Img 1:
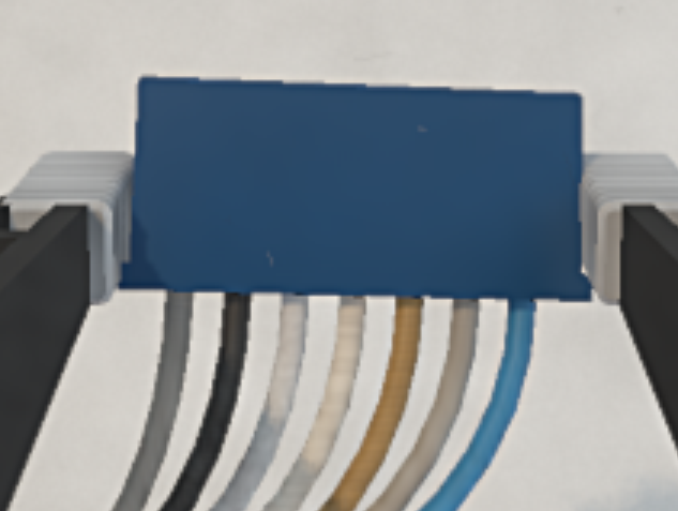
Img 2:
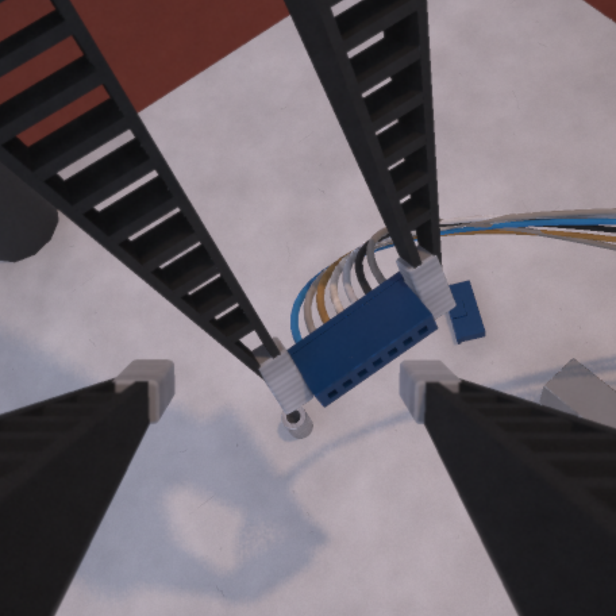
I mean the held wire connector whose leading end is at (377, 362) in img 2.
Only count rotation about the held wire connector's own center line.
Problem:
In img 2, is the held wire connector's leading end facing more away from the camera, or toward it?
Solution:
toward
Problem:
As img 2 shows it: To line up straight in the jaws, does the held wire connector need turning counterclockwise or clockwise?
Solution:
clockwise
